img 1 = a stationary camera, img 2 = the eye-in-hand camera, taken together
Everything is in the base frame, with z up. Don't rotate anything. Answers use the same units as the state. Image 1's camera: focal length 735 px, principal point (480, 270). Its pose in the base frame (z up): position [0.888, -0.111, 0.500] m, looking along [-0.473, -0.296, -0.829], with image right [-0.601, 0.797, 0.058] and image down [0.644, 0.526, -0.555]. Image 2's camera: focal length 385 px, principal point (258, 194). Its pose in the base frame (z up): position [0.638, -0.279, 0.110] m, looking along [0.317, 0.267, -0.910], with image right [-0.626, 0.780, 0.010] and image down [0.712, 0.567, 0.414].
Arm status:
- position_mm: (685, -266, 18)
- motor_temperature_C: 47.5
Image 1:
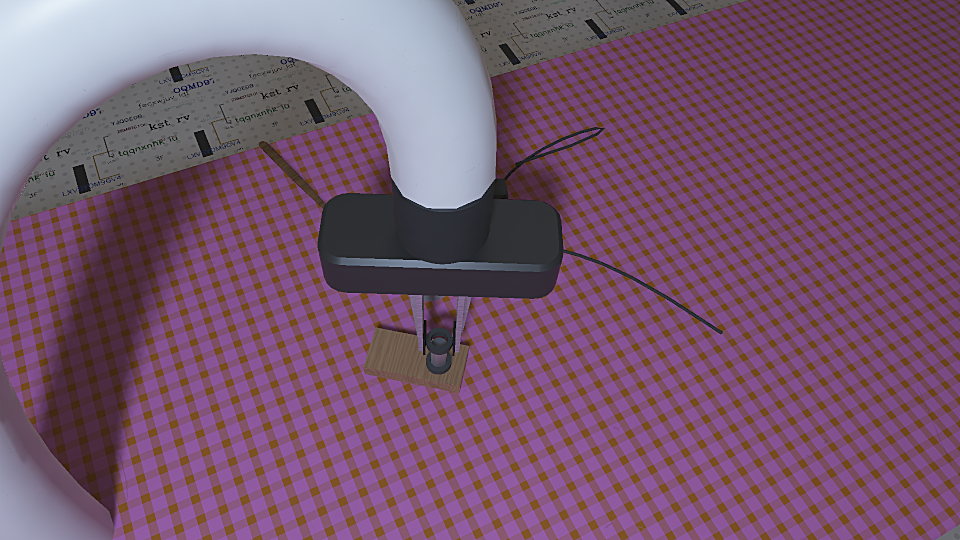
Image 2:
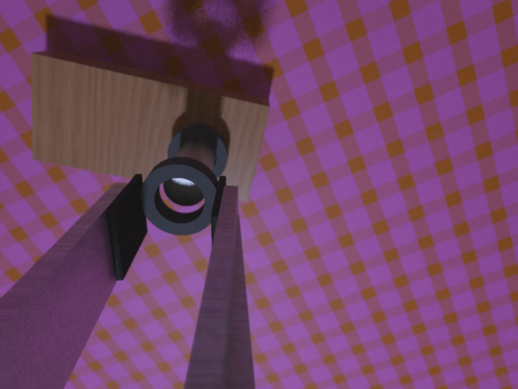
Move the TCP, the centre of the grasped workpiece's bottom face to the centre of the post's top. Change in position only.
(0, 0, -3)
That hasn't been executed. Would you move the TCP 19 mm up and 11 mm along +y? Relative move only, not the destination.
(0, 11, 19)
